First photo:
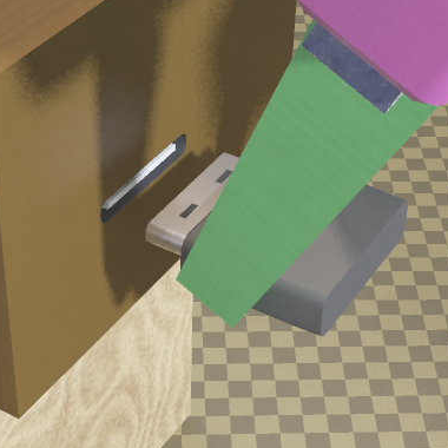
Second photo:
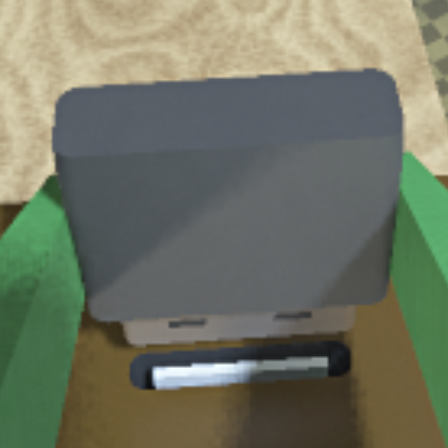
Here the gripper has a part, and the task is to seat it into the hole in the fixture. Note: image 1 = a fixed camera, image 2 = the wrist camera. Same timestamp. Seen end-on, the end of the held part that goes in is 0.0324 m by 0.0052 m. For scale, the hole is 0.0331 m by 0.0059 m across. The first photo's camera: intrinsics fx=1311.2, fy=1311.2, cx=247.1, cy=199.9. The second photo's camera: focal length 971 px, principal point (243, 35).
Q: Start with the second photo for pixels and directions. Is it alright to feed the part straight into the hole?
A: Yes. It's lined up and straight, so guide it straight in.

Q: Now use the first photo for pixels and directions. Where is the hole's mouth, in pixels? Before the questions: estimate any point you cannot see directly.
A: (145, 177)

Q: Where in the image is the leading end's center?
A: (186, 195)

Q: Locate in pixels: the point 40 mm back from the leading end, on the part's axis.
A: (353, 261)

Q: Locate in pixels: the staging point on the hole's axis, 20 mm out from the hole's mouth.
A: (224, 208)

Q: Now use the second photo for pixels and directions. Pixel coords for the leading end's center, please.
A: (240, 323)

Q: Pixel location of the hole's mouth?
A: (240, 364)

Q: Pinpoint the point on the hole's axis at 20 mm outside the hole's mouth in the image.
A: (236, 286)

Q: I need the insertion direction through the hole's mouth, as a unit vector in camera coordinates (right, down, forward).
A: [0.03, 0.75, 0.66]

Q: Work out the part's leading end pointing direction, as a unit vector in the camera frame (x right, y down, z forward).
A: [0.03, 0.75, 0.66]

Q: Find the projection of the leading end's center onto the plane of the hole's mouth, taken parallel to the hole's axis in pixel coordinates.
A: (242, 363)

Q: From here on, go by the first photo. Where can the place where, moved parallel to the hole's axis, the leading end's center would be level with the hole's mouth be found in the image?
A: (144, 178)
